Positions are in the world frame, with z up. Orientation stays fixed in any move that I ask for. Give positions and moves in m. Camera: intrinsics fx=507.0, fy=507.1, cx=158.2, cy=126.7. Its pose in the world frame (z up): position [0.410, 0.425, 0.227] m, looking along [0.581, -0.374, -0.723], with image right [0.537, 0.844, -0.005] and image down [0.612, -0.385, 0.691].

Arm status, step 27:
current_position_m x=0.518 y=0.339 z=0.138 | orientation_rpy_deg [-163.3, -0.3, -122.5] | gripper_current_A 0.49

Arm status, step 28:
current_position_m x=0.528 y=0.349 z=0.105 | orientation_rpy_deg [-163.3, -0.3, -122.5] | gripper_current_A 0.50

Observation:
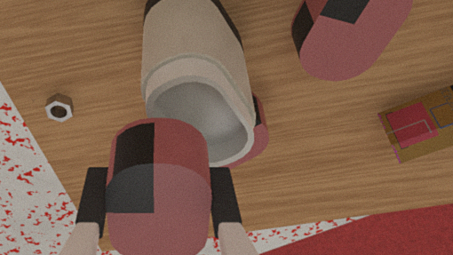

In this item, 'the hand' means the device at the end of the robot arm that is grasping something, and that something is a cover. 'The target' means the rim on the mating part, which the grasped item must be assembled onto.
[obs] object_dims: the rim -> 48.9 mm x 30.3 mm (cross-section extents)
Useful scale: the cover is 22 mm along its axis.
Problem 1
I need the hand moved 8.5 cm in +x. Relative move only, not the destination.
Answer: x=0.085 y=0.000 z=0.000
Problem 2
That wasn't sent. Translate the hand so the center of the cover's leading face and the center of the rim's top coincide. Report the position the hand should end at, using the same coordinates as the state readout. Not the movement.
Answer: x=0.527 y=0.368 z=0.092
